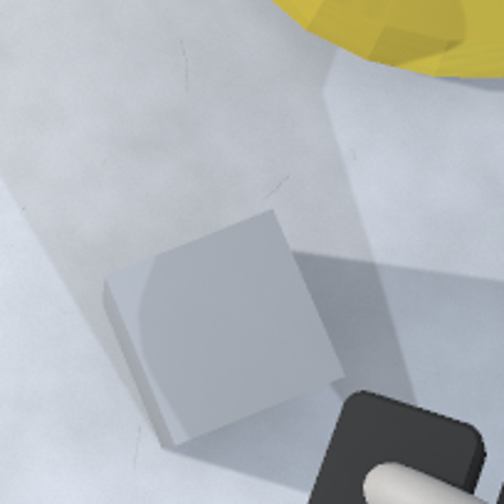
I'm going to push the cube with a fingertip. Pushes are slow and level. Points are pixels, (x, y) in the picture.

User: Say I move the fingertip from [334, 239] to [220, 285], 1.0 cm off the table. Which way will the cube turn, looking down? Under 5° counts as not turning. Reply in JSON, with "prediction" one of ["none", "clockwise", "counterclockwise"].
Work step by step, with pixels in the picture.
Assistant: In the picture, it goes mostly left.
The center of mass is at [214, 336]. Projected to the push's height, it's at [208, 342].
The push's line passes above the center of mass.
Pushing left, above the center of mass, turns it counterclockwise.
Answer: {"prediction": "counterclockwise"}
